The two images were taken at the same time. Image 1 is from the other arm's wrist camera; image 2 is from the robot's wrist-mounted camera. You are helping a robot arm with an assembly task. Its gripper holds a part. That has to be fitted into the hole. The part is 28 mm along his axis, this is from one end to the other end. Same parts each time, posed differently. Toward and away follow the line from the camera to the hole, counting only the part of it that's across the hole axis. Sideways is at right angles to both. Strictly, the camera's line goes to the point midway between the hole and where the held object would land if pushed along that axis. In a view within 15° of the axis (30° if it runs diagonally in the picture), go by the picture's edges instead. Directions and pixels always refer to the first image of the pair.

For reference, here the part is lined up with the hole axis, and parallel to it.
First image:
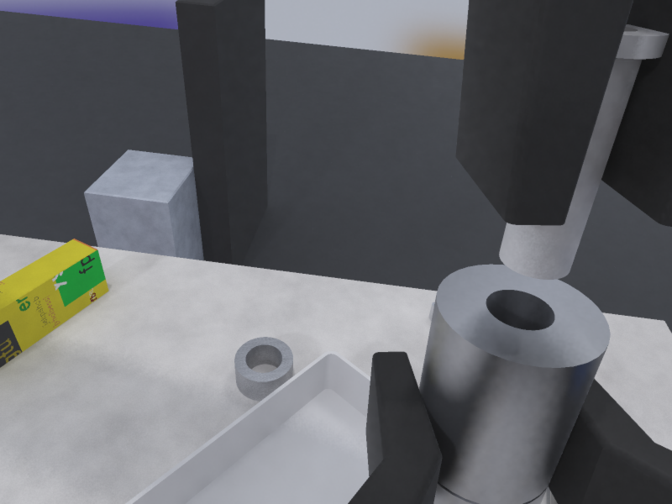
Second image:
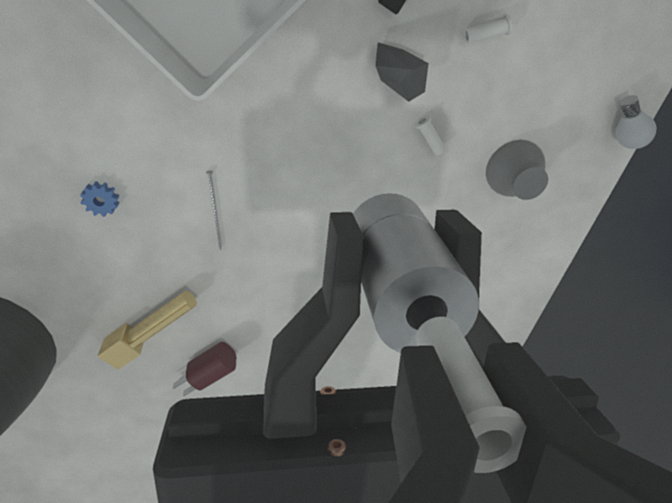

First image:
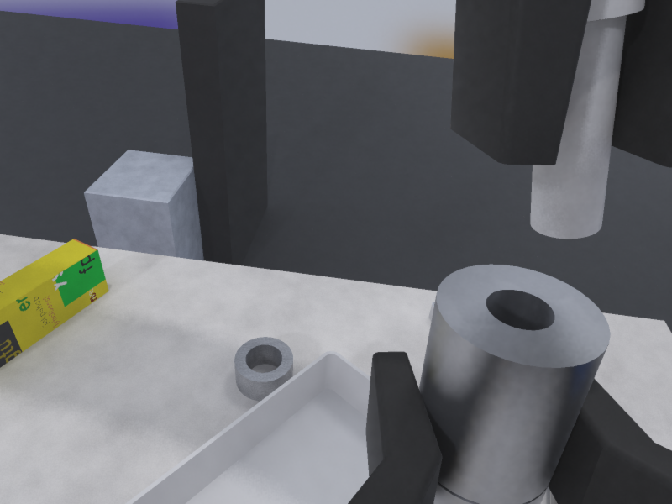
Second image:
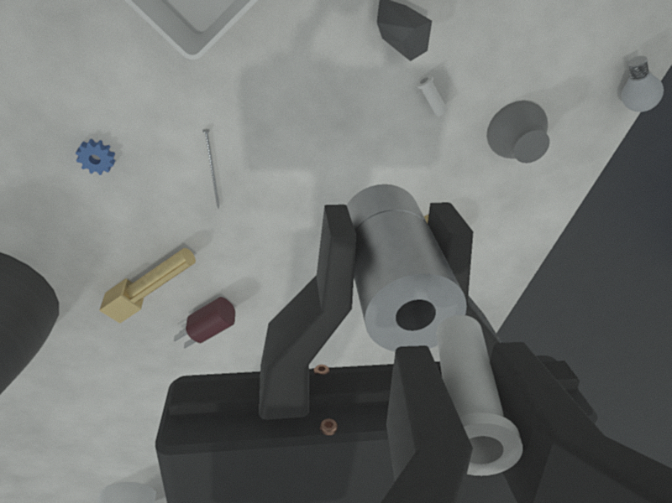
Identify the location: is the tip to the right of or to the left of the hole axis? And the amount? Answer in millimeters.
right, 2 mm
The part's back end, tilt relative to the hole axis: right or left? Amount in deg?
left, 11°
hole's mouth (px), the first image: (519, 308)
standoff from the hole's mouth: 11 mm
